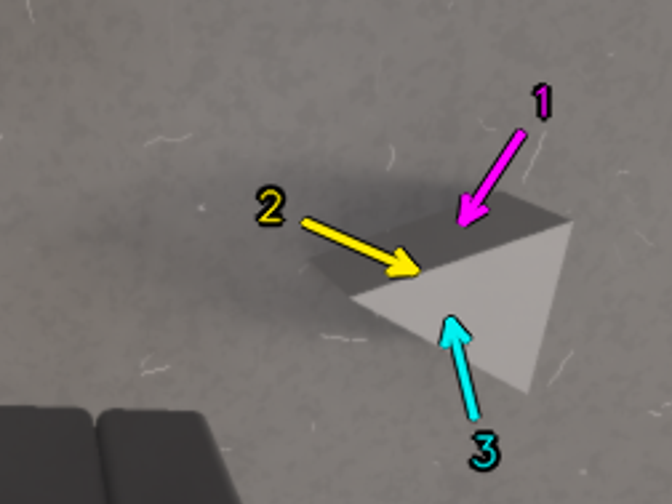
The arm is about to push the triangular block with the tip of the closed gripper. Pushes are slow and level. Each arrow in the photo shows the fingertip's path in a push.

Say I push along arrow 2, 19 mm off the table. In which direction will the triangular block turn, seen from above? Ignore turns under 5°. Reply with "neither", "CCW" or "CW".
CCW
